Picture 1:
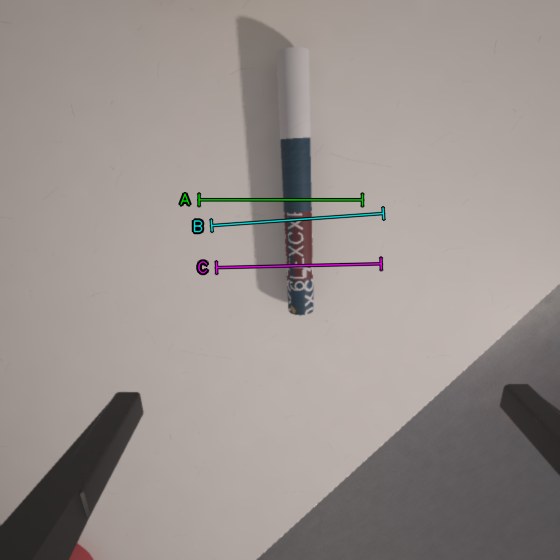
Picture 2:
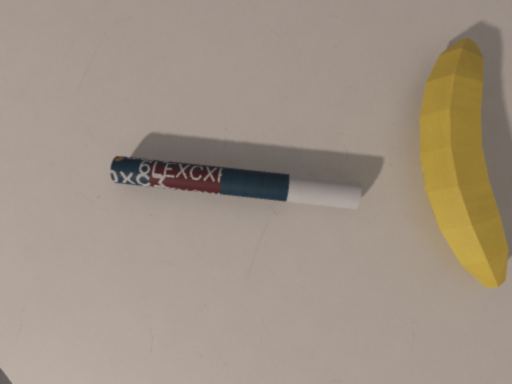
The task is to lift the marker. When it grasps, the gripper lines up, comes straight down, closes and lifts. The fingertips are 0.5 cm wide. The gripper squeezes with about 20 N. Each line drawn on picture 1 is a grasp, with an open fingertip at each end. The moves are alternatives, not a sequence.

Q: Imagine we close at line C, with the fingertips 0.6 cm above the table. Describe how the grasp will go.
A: It's held firmly, and lifts cleanly.

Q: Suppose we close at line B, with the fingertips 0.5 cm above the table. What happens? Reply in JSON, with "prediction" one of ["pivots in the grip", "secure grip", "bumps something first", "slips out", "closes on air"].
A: {"prediction": "secure grip"}
